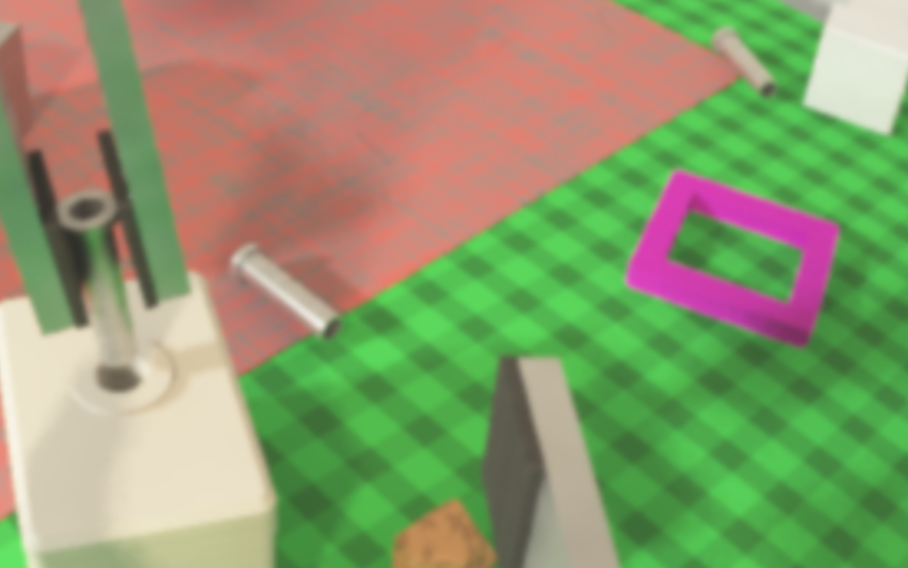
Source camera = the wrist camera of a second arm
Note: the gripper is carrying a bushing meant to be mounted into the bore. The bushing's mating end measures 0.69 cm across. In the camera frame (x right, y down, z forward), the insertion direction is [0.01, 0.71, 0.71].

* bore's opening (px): (120, 373)
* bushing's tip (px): (117, 351)
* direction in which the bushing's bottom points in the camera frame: [0.08, 0.69, 0.72]

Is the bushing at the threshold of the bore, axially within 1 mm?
no
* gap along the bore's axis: 4.4 mm
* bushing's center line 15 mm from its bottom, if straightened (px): (110, 281)

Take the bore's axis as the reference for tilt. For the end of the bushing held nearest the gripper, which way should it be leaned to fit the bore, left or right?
right

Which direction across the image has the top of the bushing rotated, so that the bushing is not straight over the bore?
Left
